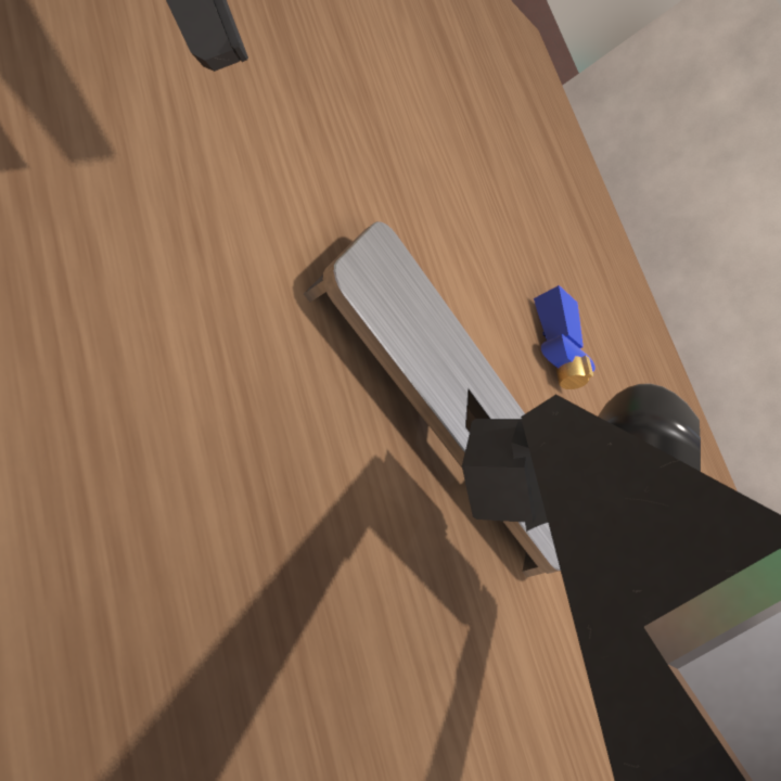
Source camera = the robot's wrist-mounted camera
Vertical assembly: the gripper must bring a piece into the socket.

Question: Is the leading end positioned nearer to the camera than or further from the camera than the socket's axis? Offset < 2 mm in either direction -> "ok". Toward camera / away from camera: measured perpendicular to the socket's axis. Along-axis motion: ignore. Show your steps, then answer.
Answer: Leading end at (473, 475), socket at (487, 434)
Gap along the axis ≈ 7.0 mm
Pushed straight in, it lands at (453, 482)
Its miss has a component of 49.4 px nearer to the camera
Scale that way ≈ 1.63 px/mm
Offset = 49.4 / 1.63 = 30.3 mm
=> Nearer
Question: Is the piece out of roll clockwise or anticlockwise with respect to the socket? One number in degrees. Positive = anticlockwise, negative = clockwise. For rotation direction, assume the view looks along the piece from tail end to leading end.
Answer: -1
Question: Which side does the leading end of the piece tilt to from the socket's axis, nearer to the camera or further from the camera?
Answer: Nearer
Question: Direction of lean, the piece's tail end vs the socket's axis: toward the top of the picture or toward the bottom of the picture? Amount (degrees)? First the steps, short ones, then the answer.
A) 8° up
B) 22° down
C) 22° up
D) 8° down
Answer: Leading end at (473, 475)
10 mm back along its center line: (509, 476)
If it were straight, that would be at (503, 463)
The difference has a component of 14.1 px toward the bottom of the picture
At about 3.77 px/mm, that's 14.1 / 3.77 = 3.7 mm
Its tail end leans asin(3.7 / 10) = 22° that way, so its leading end points toward the top of the picture
=> B
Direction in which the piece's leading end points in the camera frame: [-0.92, 0.02, 0.40]
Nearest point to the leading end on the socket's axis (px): (505, 427)
